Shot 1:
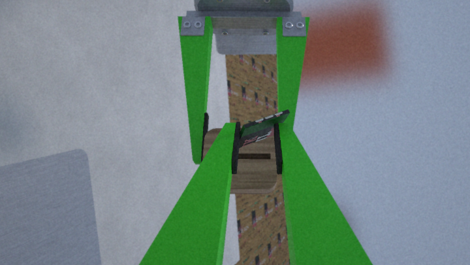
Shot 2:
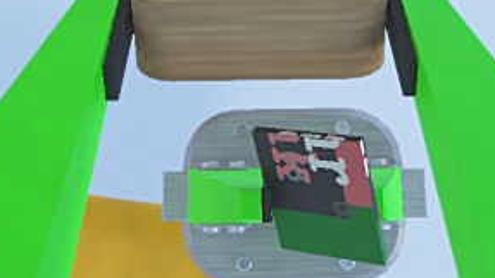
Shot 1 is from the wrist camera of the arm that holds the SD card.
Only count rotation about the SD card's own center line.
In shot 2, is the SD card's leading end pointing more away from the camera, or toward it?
Toward

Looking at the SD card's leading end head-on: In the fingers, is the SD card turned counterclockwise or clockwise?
Clockwise

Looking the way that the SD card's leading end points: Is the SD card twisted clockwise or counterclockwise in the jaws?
Counterclockwise
